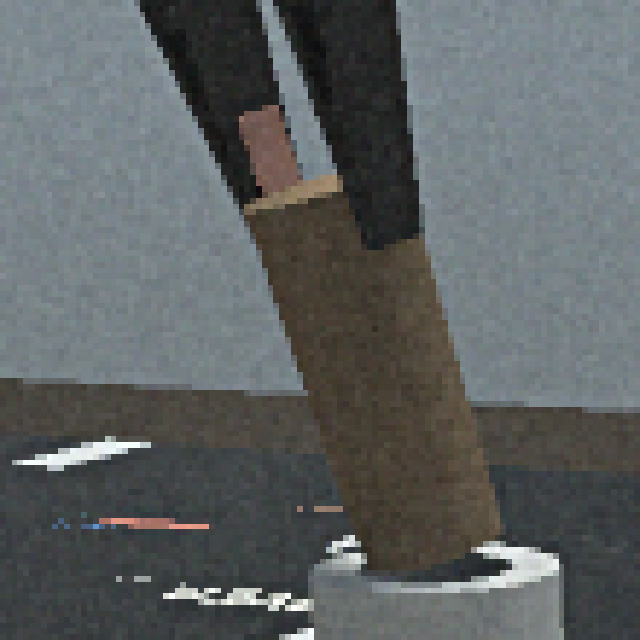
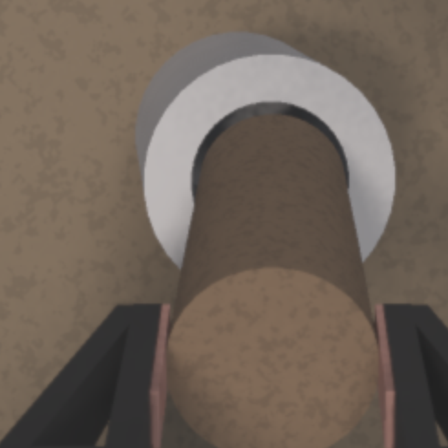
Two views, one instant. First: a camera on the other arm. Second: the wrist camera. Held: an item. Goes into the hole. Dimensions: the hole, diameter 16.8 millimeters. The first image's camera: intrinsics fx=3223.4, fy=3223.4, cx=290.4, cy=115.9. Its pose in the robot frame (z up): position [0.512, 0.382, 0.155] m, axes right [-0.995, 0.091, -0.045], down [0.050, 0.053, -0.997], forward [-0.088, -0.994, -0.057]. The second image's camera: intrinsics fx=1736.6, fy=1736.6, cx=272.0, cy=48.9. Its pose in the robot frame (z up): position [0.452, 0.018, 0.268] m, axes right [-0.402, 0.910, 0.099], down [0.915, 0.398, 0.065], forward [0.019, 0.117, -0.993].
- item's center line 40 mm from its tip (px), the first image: [324, 191]
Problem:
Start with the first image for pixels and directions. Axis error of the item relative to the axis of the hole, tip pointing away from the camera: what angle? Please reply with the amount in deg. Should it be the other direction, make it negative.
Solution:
2
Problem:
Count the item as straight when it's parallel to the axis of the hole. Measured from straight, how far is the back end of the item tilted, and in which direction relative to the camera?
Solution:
2°, toward the camera
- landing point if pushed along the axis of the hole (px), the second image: [270, 180]
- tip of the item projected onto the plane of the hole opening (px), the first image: [435, 567]
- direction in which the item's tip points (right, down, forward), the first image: [0.29, 0.95, 0.08]
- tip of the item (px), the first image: [434, 548]
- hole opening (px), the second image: [270, 180]
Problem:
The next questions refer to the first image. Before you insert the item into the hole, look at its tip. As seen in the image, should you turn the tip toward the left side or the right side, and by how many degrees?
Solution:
The left side, 14 degrees
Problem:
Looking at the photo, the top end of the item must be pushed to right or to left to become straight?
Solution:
right
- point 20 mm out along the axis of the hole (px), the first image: [427, 381]
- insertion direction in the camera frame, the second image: [-0.10, -0.06, 0.99]
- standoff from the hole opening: 2.1 mm
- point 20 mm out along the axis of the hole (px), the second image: [291, 210]
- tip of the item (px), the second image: [272, 182]
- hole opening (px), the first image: [435, 567]
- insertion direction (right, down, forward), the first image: [0.04, 1.00, 0.06]
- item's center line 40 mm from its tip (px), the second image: [272, 362]
